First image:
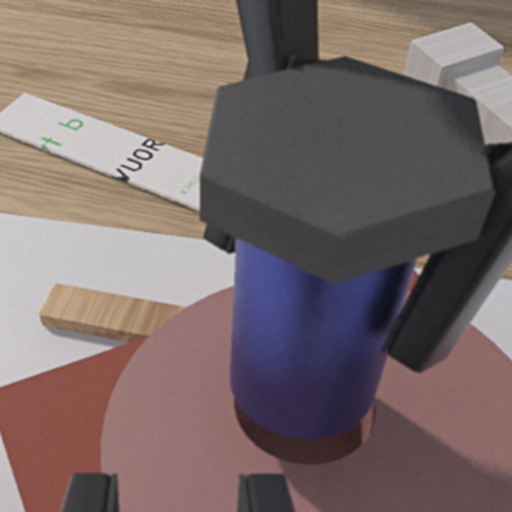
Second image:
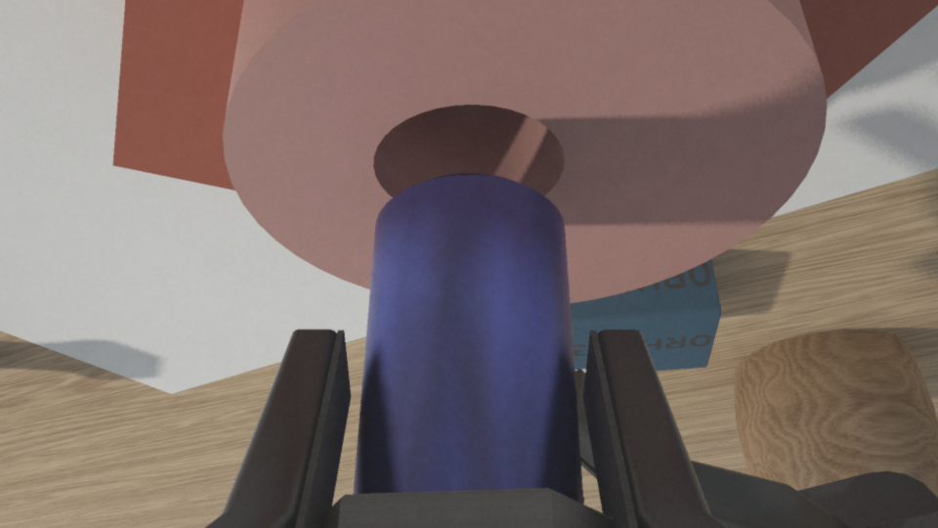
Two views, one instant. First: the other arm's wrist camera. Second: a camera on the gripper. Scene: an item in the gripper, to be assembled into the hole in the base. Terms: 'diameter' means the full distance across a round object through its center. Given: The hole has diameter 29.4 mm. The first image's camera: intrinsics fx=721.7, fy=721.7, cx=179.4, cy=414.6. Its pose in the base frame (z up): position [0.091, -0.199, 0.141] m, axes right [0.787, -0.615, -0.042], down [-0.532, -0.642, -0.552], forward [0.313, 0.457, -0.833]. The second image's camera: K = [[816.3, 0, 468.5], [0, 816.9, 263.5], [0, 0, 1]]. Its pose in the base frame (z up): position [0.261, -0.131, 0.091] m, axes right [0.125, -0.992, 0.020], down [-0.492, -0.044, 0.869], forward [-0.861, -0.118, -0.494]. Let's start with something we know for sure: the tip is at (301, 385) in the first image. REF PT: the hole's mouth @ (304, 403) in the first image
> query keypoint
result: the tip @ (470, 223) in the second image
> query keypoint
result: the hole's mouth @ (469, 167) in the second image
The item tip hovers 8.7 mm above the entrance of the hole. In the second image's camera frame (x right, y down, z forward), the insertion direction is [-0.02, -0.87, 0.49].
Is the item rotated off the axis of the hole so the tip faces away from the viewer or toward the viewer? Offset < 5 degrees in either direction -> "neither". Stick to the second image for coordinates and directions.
neither

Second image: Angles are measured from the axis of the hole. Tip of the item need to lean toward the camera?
Yes
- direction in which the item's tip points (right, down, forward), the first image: [0.03, 0.60, 0.80]
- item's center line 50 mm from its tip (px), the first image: (339, 162)

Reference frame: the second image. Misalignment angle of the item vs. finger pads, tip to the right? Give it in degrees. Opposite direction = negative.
+0.4
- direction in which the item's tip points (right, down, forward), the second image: [0.01, -0.84, 0.54]

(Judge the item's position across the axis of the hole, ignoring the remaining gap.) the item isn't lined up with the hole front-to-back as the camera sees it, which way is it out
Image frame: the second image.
back, away from the camera
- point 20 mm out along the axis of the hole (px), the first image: (315, 342)

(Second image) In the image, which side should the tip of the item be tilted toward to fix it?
Left

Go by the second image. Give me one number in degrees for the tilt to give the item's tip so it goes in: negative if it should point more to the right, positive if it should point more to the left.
+1.5°
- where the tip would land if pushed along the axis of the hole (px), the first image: (297, 410)
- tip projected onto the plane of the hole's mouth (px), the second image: (468, 176)
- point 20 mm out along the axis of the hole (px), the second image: (471, 281)

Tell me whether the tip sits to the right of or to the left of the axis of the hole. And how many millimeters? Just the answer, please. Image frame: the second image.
left, 0.1 mm
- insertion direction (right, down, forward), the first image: [0.04, 0.55, 0.83]
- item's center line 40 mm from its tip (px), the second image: (468, 484)

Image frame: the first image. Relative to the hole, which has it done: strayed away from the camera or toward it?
toward

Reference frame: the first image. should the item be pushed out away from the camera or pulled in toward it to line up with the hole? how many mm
pushed out away from the camera, 2.0 mm
